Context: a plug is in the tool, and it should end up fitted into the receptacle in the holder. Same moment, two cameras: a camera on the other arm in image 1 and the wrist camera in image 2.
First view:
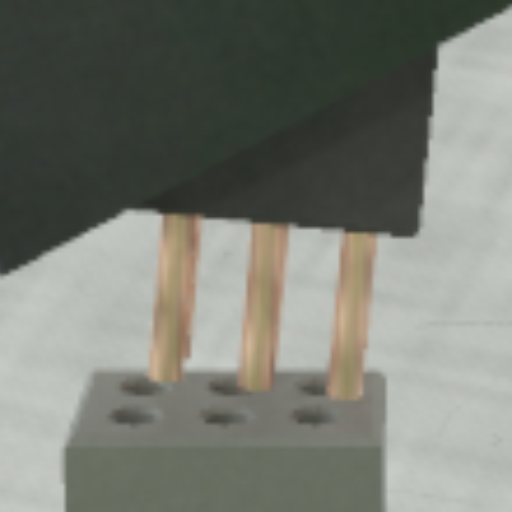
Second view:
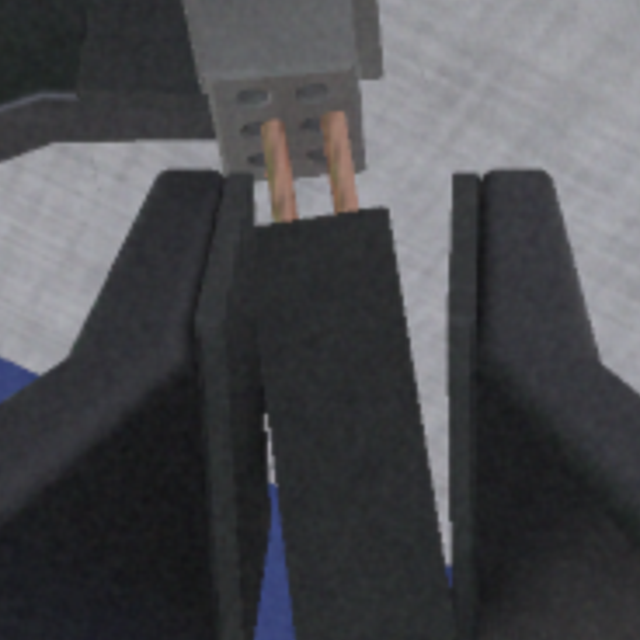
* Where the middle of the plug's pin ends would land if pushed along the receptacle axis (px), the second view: [306, 137]
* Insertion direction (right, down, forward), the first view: [0.00, 0.97, 0.26]
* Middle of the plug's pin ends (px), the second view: [306, 147]
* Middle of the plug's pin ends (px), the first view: [257, 375]
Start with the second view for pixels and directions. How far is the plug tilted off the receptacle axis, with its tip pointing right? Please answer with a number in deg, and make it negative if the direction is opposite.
-5
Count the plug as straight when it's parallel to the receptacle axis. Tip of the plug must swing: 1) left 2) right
2
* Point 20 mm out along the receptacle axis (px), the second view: [302, 447]
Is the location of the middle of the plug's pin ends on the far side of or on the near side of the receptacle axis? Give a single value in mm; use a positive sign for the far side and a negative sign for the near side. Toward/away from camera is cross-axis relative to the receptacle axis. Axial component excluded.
1.0
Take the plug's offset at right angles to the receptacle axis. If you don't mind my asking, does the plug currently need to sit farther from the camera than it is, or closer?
closer
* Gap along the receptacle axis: 0.7 mm
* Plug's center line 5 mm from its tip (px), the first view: [268, 252]
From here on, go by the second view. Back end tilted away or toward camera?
away
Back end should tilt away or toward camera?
toward
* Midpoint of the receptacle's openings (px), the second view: [288, 129]
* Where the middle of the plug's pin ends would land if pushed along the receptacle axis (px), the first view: [257, 392]
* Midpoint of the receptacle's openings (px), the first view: [229, 400]
